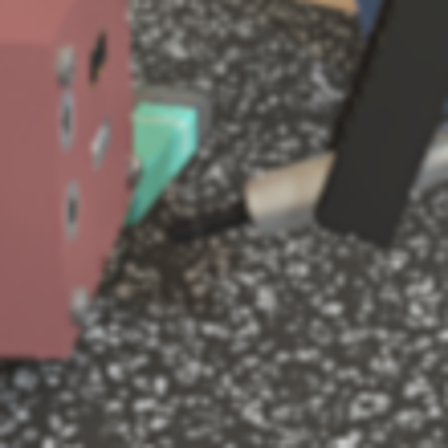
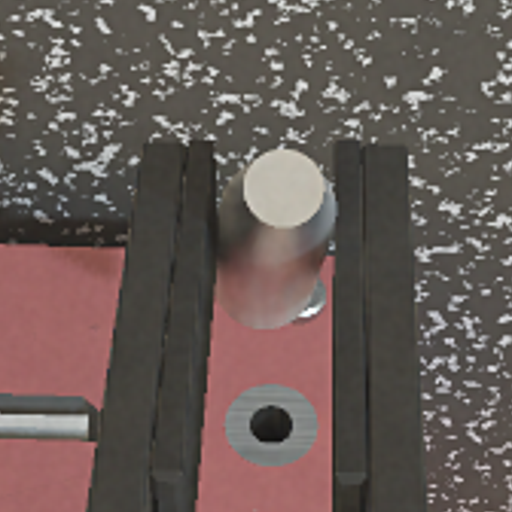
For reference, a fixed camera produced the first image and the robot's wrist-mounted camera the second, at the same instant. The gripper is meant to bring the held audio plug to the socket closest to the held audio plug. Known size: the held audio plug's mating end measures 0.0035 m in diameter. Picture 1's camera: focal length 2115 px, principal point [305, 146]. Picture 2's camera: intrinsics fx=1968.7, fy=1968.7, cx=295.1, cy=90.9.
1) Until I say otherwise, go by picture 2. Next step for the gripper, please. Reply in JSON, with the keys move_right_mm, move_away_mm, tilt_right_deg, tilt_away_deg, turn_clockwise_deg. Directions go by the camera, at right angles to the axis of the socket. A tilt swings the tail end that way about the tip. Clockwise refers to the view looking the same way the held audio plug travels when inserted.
{"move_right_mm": 1.7, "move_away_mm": -4.0, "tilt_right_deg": -2, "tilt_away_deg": 22, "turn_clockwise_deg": 0}
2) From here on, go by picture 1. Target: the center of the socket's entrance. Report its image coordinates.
[71, 210]
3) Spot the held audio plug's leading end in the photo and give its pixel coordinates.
[170, 234]
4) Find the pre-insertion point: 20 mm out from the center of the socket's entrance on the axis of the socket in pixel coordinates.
[211, 216]
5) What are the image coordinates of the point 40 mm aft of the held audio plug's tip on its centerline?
[431, 155]
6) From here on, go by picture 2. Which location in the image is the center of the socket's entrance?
[271, 425]
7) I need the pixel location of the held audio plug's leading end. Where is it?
[256, 310]
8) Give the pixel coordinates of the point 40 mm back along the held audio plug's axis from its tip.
[280, 203]
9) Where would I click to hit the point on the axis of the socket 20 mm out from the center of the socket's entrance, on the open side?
[275, 310]
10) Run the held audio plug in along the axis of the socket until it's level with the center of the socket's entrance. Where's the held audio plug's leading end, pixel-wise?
[254, 387]
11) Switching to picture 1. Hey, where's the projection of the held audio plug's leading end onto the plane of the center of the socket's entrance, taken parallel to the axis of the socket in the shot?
[75, 230]
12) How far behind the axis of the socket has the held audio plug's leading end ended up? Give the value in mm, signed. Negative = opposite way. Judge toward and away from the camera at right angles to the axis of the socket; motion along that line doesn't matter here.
3.4
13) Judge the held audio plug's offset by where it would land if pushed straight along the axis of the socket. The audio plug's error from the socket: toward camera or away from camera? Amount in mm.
Away from camera, 3.4 mm.
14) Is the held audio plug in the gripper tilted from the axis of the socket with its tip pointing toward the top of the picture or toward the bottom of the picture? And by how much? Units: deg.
Down, 18 deg
